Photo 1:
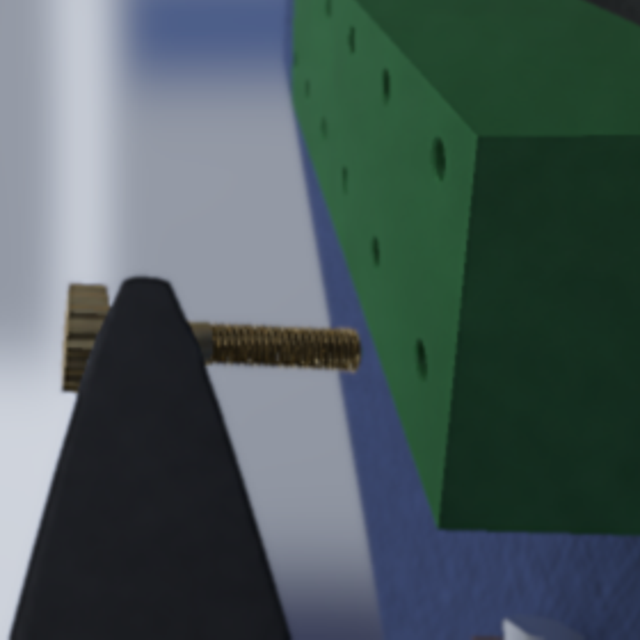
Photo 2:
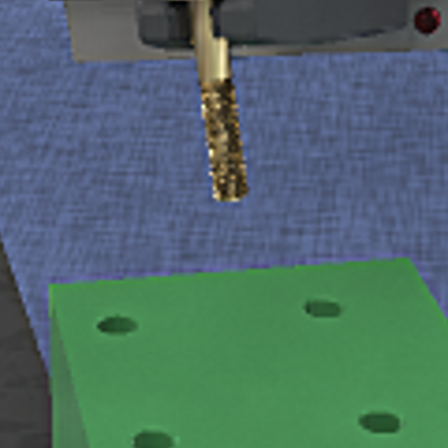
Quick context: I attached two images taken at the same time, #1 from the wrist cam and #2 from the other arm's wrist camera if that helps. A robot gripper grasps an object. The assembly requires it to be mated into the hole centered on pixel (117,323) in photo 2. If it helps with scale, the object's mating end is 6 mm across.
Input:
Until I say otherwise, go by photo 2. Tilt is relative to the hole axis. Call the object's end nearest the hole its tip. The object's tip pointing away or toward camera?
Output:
toward
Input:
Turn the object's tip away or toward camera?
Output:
away
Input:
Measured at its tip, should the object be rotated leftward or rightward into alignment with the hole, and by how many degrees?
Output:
Leftward, 10°
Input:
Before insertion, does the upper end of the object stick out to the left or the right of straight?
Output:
left
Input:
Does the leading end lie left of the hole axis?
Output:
No
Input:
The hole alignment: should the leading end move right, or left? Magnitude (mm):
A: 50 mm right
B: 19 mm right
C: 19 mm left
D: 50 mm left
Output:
C
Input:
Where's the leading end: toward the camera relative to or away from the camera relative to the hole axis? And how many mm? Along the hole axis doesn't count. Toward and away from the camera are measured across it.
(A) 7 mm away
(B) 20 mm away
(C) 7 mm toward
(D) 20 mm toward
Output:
B
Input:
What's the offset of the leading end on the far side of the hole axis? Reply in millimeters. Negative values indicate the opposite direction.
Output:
+20
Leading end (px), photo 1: (354,350)
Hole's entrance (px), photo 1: (438,159)
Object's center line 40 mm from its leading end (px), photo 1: (70,336)
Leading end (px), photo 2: (231,196)
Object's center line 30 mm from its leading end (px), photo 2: (207,20)
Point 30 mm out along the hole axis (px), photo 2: (117,156)
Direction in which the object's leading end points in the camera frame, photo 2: [0.17, 0.86, 0.48]
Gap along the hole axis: 14 mm
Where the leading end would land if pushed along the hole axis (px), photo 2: (228,269)
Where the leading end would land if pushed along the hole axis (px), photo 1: (457,351)
